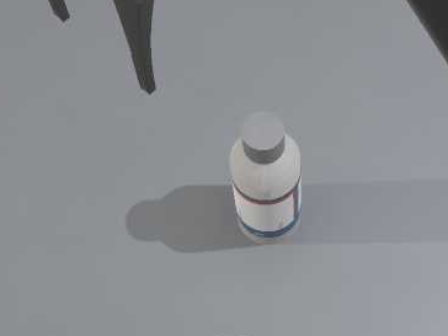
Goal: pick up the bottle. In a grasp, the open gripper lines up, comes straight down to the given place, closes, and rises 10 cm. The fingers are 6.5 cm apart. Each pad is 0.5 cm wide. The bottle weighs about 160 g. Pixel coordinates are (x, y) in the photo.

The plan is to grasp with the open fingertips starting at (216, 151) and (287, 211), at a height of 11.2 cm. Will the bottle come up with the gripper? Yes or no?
No
